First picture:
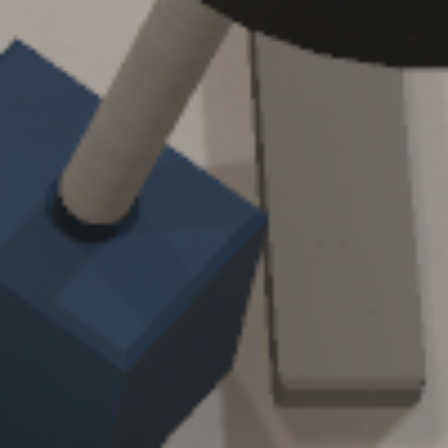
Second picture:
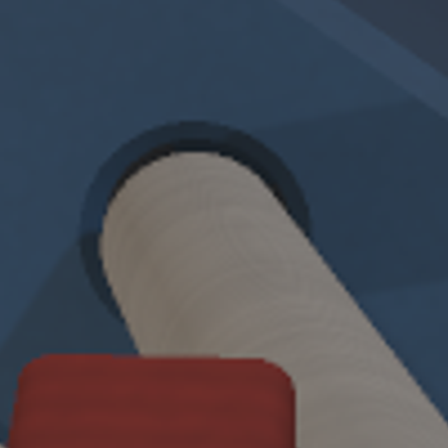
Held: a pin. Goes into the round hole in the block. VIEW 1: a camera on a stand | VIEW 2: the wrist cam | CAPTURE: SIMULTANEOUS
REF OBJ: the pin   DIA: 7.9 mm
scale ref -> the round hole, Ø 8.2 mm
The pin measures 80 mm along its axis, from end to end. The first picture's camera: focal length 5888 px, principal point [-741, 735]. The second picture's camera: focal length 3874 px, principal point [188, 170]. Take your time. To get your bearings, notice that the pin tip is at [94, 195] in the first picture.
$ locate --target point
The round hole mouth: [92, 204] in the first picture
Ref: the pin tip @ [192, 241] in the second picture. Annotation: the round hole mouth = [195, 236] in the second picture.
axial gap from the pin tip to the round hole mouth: 1.8 mm
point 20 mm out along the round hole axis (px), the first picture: [110, 108]
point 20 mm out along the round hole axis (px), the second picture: [154, 341]
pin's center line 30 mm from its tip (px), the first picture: [174, 47]
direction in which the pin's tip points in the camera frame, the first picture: [-0.15, 0.42, 0.90]
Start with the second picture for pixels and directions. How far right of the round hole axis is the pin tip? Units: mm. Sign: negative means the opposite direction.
0.0
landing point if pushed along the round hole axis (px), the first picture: [92, 203]
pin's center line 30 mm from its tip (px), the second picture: [278, 388]
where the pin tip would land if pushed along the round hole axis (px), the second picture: [195, 233]
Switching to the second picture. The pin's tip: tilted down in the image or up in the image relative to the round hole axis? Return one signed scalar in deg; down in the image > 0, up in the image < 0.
2
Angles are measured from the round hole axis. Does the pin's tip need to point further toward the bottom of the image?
No
